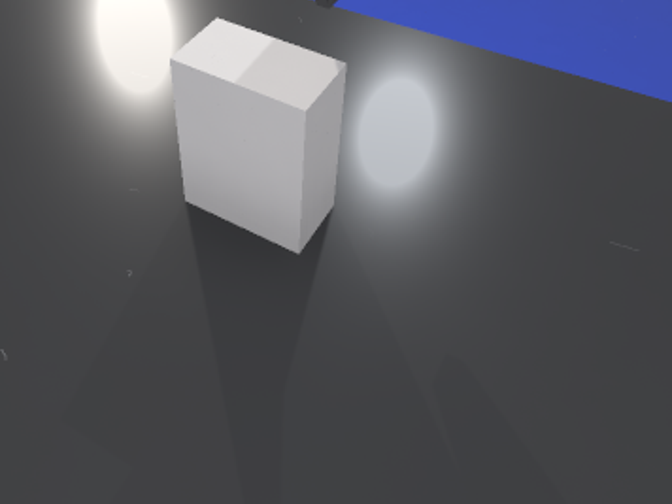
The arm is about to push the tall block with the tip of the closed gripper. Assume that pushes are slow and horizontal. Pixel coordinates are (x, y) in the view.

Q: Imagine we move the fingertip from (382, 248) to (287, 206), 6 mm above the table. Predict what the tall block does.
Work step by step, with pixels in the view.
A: In the view, it goes mostly left.
The center of mass is at (258, 138). Projected to the push's height, it's at (259, 193).
The push's line passes through the center of mass.
Pushing left, through the center of mass, slides it with almost no turn.
Answer: It slides along with almost no turn.
